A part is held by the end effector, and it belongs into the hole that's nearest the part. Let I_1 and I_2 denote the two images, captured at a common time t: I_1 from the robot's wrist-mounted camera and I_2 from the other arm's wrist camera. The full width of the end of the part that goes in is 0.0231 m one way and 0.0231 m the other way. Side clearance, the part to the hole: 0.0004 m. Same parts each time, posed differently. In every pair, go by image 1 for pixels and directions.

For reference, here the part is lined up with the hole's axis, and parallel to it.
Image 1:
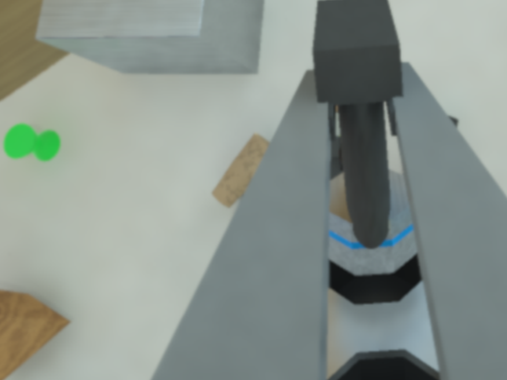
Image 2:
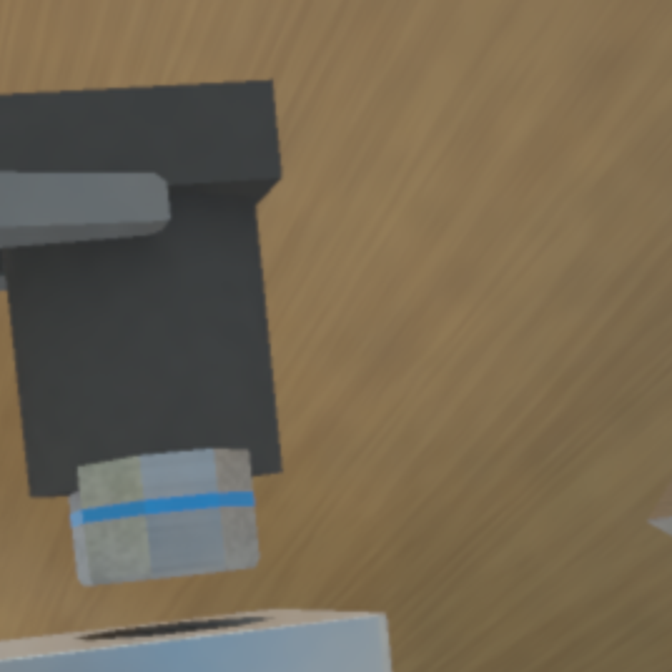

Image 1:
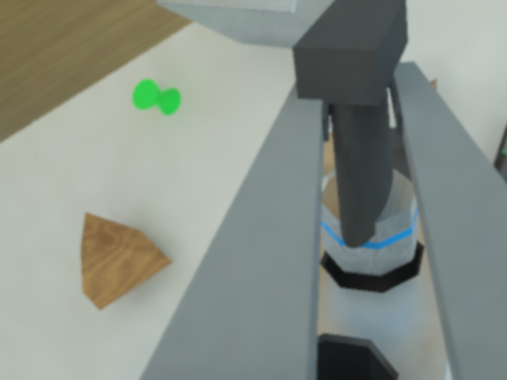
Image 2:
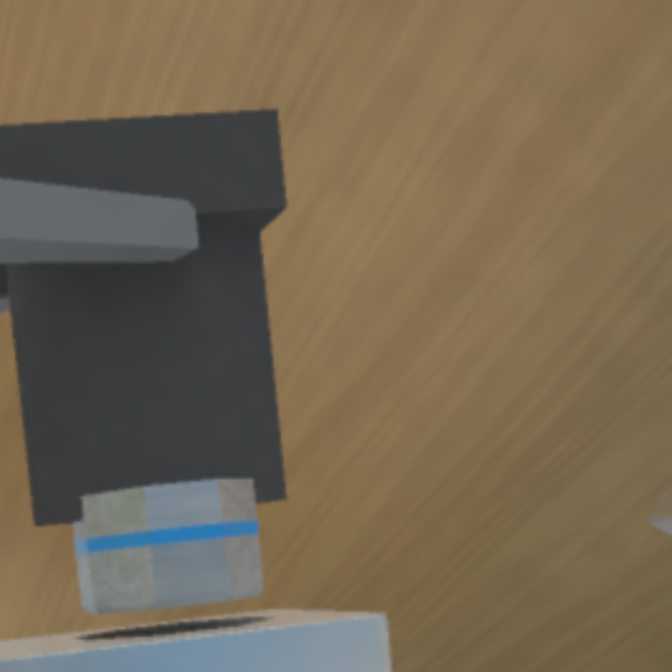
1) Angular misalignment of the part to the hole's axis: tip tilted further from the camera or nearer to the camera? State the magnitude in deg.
0 deg
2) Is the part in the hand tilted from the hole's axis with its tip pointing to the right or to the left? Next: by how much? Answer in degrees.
0 deg
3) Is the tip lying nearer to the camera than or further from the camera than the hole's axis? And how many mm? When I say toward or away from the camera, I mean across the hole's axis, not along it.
further, 0.2 mm
